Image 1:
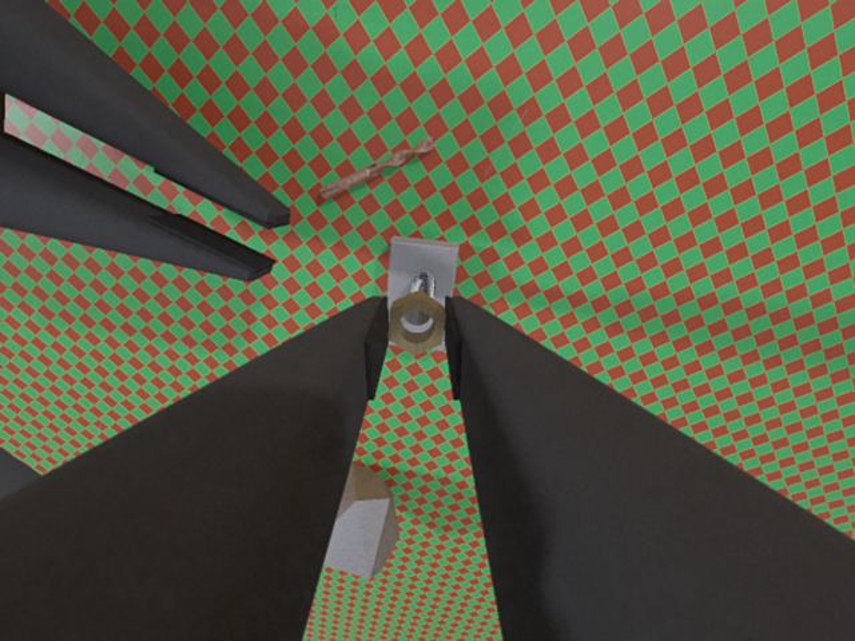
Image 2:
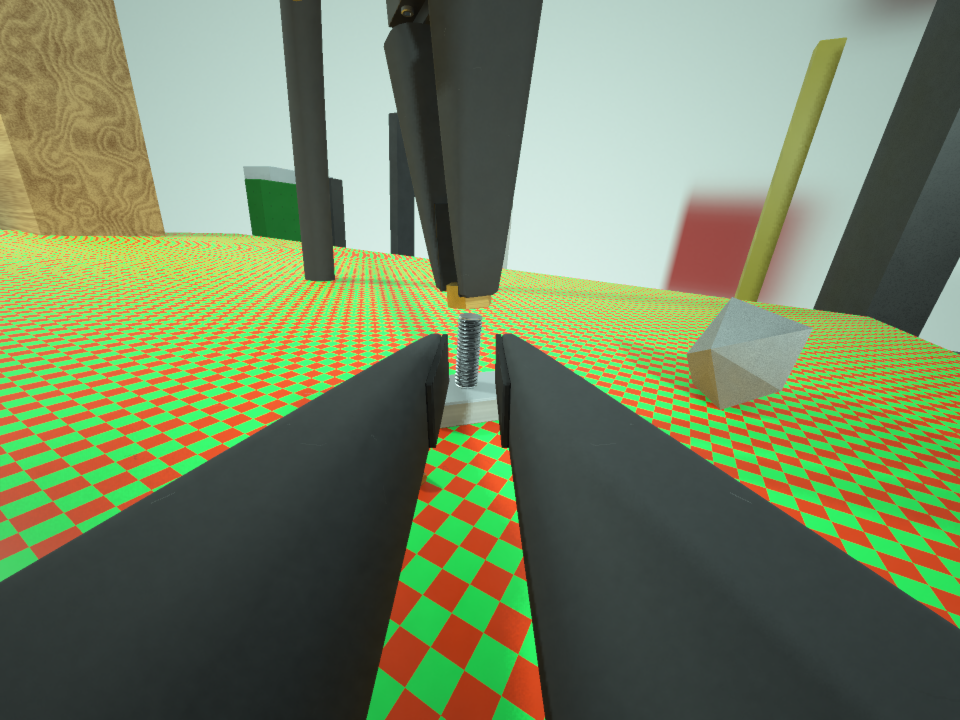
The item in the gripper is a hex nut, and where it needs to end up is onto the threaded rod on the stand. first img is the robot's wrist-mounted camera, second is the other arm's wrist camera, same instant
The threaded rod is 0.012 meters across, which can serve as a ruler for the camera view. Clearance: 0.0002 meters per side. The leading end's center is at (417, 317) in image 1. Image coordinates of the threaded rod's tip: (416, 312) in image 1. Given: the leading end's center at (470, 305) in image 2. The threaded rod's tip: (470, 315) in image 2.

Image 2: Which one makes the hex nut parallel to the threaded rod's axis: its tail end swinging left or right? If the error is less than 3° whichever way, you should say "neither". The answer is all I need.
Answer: Right

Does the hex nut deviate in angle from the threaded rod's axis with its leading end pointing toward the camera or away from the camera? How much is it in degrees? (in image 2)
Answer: 2° toward

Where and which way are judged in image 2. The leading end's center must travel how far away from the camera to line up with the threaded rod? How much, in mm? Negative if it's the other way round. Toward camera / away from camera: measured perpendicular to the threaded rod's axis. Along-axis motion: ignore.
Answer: 0

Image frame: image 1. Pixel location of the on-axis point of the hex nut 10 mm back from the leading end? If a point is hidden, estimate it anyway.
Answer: (416, 327)

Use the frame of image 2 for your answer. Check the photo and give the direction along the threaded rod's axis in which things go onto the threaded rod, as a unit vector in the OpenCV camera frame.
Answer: [-0.07, 0.93, 0.35]

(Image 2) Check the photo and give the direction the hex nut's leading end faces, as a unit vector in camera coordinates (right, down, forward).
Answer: [0.04, 0.95, 0.32]

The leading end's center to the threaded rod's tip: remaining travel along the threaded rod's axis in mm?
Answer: 5 mm

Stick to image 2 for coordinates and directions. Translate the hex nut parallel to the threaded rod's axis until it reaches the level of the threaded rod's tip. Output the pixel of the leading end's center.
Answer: (469, 315)

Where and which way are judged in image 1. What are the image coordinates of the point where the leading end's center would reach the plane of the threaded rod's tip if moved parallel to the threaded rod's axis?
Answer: (418, 312)
